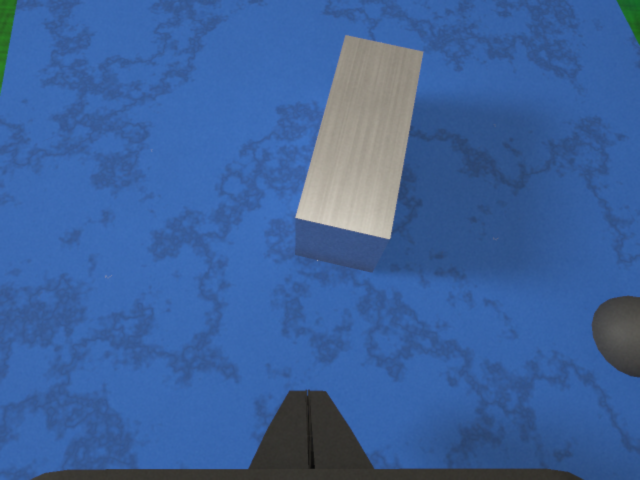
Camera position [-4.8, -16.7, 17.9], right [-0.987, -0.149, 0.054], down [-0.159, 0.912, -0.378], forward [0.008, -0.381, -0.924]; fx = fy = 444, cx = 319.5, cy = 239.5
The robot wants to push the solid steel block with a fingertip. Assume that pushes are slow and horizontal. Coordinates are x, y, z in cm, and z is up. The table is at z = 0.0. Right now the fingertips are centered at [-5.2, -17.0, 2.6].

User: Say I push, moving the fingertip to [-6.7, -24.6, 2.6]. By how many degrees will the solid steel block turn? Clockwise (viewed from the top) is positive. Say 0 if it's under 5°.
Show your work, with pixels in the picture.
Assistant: The push goes from [306, 414] to [376, 211].
In the picture, it goes mostly up.
The center of mass is at [358, 153]. Projected to the push's height, it's at [361, 144].
The push's line passes right of the center of mass.
Pushing up, right of the center of mass, turns it counterclockwise.
Answer: -10

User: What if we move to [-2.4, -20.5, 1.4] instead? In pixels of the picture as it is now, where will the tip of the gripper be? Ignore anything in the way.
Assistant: [248, 303]

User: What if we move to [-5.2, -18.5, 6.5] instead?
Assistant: [320, 347]
